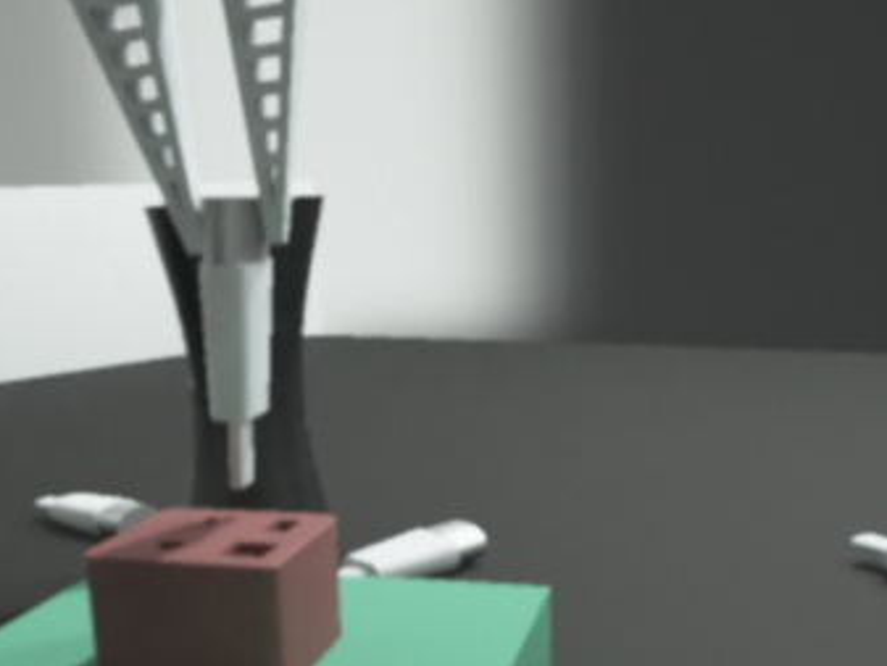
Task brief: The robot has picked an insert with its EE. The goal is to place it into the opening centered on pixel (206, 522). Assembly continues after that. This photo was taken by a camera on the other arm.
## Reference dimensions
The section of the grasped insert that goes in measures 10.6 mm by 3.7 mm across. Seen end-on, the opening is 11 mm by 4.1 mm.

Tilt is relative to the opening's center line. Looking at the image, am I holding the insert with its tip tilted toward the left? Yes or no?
Yes

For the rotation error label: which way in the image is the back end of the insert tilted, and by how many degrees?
Right, 3°

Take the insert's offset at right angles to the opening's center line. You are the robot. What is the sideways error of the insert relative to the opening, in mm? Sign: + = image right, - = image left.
+10.2 mm

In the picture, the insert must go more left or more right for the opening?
More left
